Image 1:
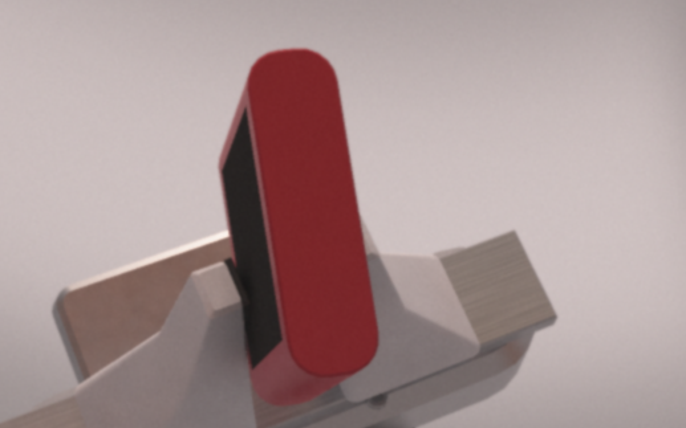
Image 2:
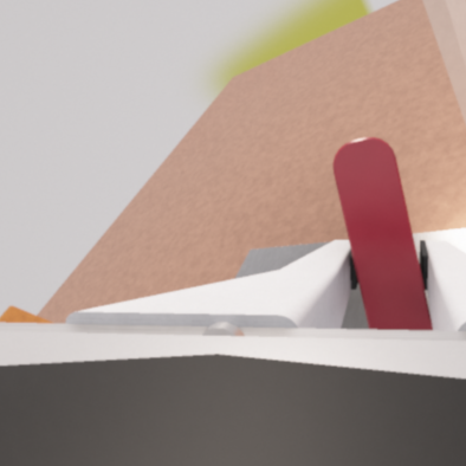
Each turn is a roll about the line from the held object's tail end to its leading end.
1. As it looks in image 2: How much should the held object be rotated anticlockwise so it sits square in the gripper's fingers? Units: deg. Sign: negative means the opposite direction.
-13
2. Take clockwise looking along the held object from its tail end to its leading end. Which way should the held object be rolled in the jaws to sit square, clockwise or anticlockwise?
Clockwise
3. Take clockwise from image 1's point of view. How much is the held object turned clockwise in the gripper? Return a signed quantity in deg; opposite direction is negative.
13
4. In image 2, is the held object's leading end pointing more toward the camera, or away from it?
Away
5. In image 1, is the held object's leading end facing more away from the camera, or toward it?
Toward
